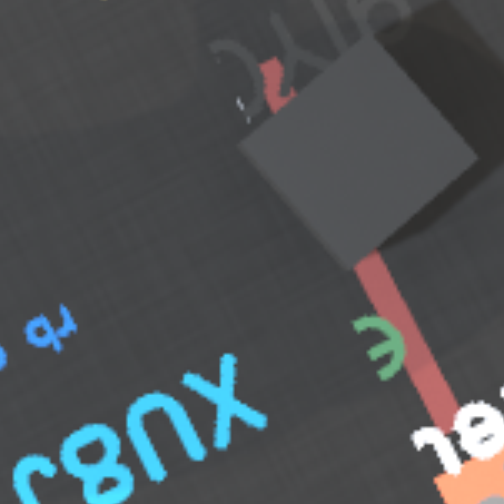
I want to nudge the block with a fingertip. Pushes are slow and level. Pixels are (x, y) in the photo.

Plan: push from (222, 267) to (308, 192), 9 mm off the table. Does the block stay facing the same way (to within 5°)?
Yes
